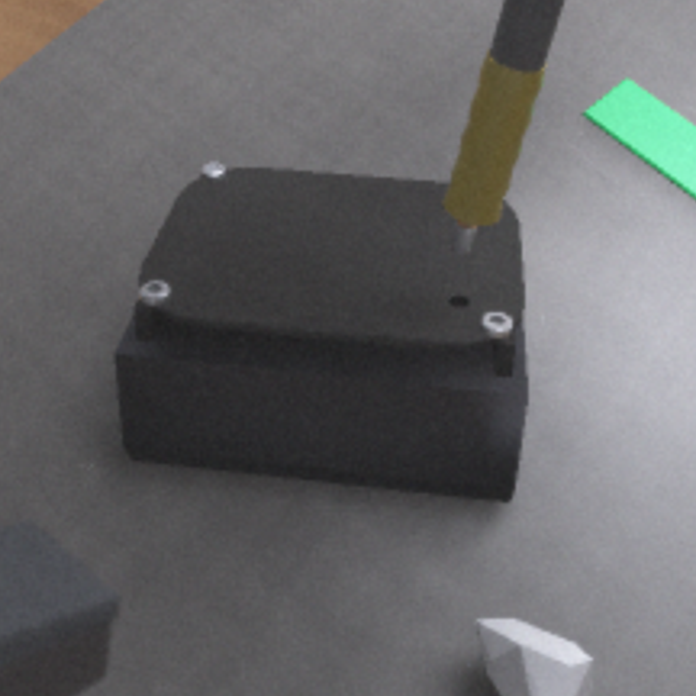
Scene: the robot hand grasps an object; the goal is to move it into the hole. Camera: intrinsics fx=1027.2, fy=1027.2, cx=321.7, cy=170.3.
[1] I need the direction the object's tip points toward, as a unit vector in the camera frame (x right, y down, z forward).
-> [-0.16, 0.83, 0.54]
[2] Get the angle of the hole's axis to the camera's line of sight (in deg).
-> 55
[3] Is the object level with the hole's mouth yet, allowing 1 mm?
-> No
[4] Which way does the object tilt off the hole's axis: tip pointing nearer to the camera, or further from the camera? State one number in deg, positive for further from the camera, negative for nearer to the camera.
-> 4
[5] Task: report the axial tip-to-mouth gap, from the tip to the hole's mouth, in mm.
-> 11.9
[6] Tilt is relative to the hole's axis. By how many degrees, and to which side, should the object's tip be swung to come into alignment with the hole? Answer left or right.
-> 9 degrees, right
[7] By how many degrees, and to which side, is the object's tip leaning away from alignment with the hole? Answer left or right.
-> 9 degrees, left
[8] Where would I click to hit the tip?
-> (459, 249)
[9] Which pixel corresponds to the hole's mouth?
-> (458, 300)
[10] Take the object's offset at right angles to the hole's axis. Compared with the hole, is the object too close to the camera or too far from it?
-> Too close
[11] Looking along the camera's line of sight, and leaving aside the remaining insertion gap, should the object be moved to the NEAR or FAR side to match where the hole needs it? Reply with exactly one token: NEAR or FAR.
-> FAR
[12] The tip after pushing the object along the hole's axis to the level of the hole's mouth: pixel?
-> (454, 306)
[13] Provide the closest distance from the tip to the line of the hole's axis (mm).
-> 1.9
